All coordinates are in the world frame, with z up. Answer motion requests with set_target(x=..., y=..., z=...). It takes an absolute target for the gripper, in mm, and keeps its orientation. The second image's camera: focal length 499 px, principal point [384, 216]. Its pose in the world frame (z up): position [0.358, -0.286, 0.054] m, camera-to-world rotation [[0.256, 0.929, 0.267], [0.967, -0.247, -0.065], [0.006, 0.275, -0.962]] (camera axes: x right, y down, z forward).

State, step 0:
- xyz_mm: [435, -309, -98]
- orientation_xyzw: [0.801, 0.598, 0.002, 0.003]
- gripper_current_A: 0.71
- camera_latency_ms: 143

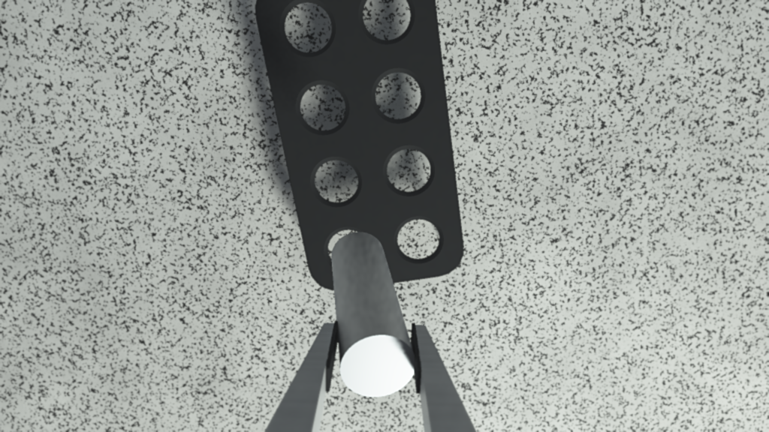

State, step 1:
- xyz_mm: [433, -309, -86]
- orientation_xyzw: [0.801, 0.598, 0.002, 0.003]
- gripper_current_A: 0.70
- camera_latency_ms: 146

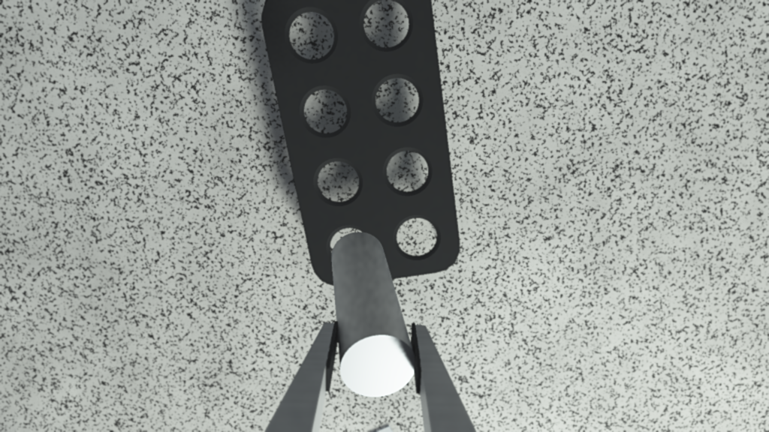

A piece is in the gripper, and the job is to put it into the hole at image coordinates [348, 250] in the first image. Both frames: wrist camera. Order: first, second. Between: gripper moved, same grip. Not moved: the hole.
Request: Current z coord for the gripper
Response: -86 mm
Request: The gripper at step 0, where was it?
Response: [435, -309, -98]
